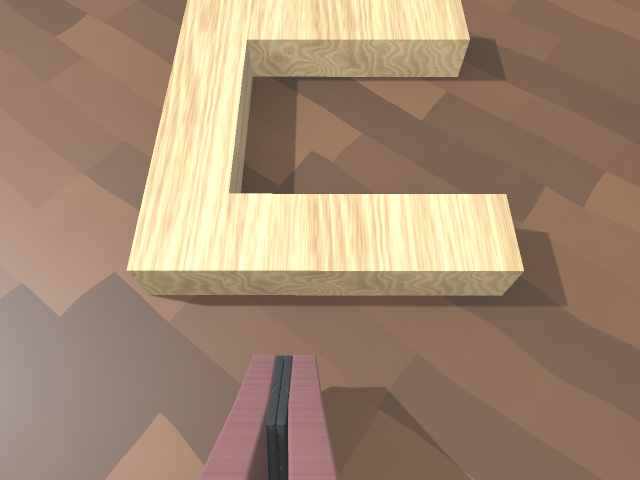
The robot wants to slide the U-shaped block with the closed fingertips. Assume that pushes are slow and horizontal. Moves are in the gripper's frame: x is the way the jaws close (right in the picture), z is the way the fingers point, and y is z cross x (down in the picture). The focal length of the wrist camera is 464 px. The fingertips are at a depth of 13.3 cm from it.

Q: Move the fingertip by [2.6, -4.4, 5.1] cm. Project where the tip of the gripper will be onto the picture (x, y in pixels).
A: [366, 192]

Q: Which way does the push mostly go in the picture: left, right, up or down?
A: up

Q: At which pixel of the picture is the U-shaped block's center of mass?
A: [295, 126]

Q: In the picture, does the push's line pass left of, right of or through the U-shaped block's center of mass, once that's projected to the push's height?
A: Right of it

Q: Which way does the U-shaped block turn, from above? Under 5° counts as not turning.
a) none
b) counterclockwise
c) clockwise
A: b
